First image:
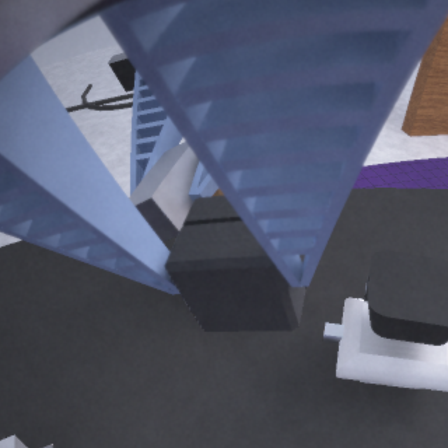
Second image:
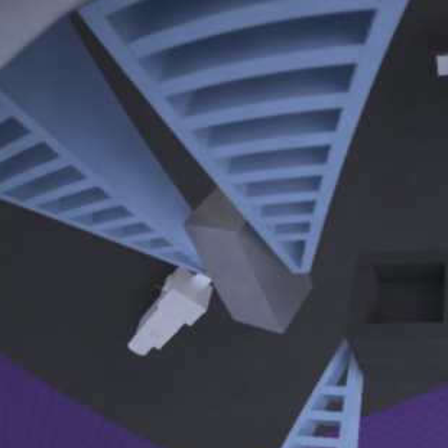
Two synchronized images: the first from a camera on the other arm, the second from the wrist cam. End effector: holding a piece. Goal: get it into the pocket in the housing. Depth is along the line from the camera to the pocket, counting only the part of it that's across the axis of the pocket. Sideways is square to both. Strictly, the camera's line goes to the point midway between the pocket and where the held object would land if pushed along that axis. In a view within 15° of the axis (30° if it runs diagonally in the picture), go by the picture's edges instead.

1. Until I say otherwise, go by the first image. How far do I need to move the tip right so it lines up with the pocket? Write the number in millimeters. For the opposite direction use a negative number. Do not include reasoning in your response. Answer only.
+30.1
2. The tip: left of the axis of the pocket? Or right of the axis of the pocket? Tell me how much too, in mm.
30.1 mm left
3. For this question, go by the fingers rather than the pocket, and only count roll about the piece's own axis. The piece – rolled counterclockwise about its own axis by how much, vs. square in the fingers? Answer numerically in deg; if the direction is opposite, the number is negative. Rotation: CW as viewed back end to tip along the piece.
-17.7
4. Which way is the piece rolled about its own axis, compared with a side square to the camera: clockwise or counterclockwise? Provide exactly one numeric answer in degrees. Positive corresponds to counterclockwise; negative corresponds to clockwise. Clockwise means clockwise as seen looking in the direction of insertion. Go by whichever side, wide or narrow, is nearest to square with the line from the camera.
+24.9
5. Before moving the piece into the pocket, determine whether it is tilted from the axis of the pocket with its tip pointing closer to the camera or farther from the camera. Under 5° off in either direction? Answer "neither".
neither
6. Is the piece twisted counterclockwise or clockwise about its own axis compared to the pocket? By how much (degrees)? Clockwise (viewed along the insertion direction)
17.7° clockwise
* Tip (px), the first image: (148, 224)
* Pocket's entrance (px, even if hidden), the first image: (254, 233)
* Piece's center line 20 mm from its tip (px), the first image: (176, 183)
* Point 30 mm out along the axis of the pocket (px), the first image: (278, 169)
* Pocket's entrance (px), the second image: (406, 291)
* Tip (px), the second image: (273, 303)
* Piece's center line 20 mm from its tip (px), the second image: (248, 247)
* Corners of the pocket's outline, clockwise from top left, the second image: (373, 264), (445, 262), (443, 321), (364, 324)
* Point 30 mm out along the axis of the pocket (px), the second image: (388, 200)
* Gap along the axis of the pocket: 3.4 mm
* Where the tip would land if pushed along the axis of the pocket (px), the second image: (277, 310)
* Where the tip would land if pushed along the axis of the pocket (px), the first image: (144, 232)
